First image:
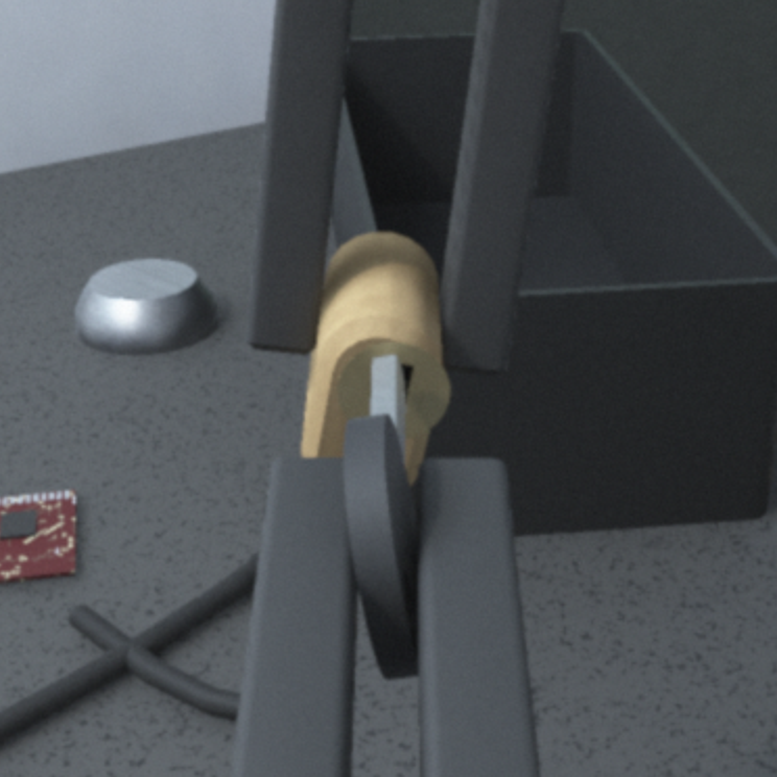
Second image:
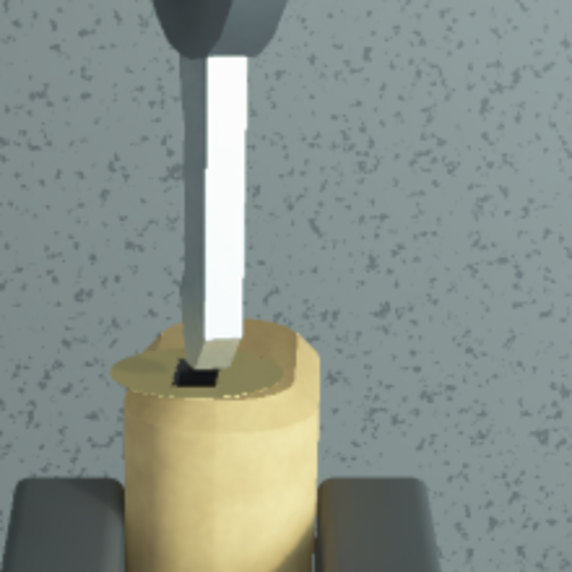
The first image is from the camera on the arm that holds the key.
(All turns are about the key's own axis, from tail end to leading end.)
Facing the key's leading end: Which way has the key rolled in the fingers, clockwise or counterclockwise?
Clockwise
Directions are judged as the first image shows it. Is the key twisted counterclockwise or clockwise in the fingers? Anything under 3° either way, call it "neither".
Counterclockwise
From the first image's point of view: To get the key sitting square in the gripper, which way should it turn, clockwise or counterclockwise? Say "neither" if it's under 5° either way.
Clockwise
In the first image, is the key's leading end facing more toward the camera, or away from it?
Away
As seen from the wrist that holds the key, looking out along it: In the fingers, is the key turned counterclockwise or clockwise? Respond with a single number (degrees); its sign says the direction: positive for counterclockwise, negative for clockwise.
11
